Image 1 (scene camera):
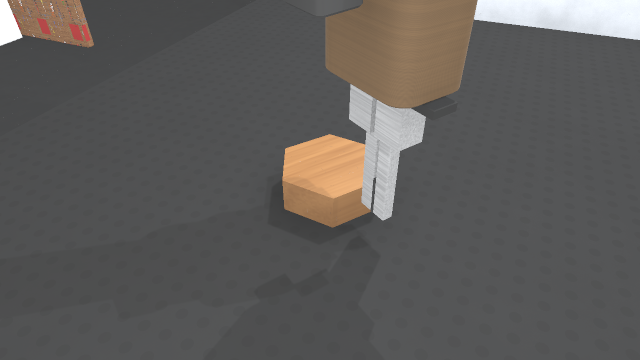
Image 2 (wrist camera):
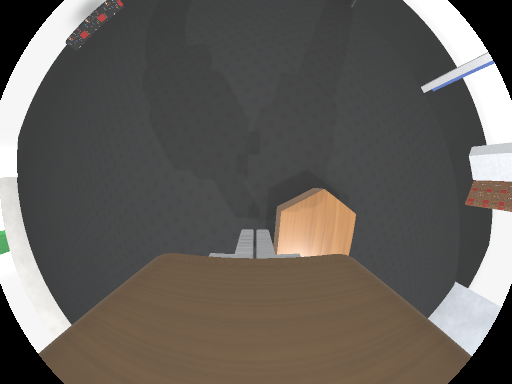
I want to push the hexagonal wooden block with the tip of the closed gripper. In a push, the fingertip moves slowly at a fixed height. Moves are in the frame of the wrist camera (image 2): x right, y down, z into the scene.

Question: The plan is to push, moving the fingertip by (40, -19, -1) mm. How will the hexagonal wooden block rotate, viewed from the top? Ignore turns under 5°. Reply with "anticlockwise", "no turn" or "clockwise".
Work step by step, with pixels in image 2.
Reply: The push goes from (255, 233) to (298, 213).
In image 2, it goes mostly right.
The center of mass is at (313, 232).
The push's line passes above the center of mass.
Pushing right, above the center of mass, turns it clockwise.
Answer: clockwise

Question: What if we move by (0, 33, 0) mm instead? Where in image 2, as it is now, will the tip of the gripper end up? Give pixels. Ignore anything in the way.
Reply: (255, 266)

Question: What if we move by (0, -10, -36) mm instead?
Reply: (254, 233)

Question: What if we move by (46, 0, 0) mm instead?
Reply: (303, 232)

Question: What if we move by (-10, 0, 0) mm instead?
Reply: (244, 233)
